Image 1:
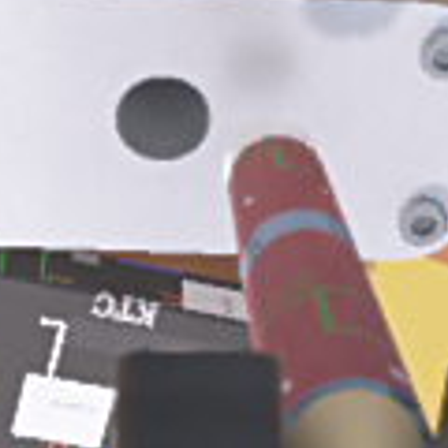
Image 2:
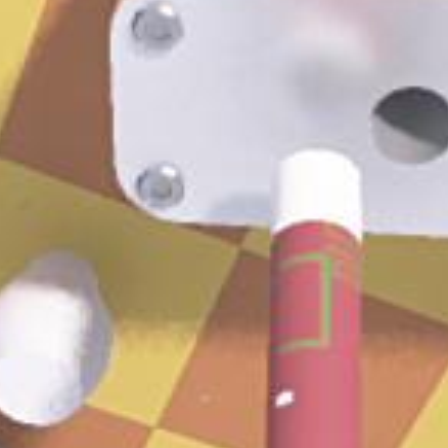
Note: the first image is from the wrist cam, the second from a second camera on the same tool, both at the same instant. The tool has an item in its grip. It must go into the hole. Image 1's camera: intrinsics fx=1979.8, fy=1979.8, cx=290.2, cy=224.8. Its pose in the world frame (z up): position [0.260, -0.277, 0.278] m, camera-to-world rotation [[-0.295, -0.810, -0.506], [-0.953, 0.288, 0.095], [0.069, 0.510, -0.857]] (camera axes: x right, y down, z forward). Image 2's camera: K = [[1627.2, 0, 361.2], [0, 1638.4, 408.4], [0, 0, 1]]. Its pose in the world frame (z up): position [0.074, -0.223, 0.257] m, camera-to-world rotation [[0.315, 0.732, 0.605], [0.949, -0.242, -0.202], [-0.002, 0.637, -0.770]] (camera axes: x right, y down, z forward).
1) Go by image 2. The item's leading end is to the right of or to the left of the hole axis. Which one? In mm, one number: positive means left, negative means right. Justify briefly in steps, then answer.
Leading end at (316, 173), hole at (412, 126)
Gap along the axis ≈ 10.4 mm
Pushed straight in, it lands at (318, 126)
Its miss has a component of 94.8 px left
Scale that way ≈ 8.6 px/mm
Offset = 94.8 / 8.6 = 11.0 mm
=> 11.0
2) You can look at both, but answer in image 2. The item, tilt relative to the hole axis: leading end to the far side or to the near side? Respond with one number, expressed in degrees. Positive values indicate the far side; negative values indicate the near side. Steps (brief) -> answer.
If it were straight, the item would be seen about 31° from end-on
It's seen about 49° from end-on
Its tail end leans 49 - 31 = 18° to the far side, so its leading end points to the near side
=> -18
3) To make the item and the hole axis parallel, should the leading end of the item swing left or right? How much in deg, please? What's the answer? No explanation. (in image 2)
right, 1 degree
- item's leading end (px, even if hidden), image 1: (272, 164)
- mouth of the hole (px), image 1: (163, 118)
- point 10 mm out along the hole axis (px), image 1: (164, 164)
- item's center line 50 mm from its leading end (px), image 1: (306, 286)
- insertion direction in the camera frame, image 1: [-0.07, -0.51, 0.86]
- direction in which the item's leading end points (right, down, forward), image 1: [-0.06, -0.22, 0.97]
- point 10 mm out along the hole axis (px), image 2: (414, 171)
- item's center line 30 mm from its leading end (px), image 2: (313, 402)
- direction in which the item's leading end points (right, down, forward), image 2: [-0.01, -0.84, 0.54]
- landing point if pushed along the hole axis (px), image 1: (266, 117)
